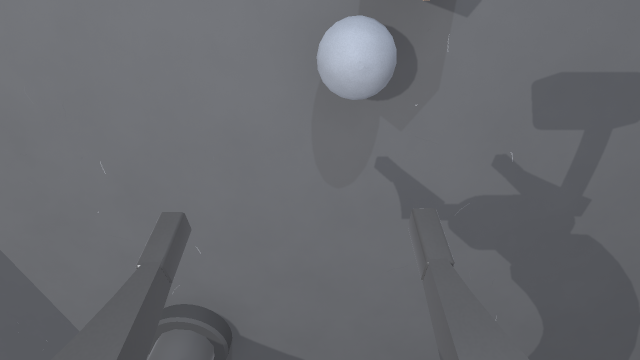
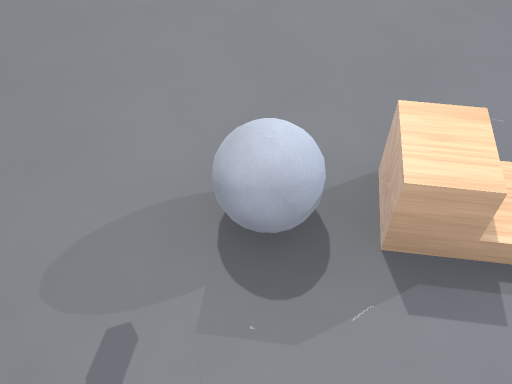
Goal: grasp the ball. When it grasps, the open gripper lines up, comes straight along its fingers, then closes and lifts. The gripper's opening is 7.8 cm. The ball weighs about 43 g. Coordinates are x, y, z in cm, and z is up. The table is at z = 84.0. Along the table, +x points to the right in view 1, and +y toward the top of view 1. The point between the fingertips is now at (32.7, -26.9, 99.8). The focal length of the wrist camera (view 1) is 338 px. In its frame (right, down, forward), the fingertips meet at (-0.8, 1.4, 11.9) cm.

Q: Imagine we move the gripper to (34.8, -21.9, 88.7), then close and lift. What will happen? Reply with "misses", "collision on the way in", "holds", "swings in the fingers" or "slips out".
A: slips out

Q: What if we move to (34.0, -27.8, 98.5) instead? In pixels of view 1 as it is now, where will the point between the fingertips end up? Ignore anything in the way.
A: (334, 220)

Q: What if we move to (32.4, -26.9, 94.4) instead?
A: (299, 159)
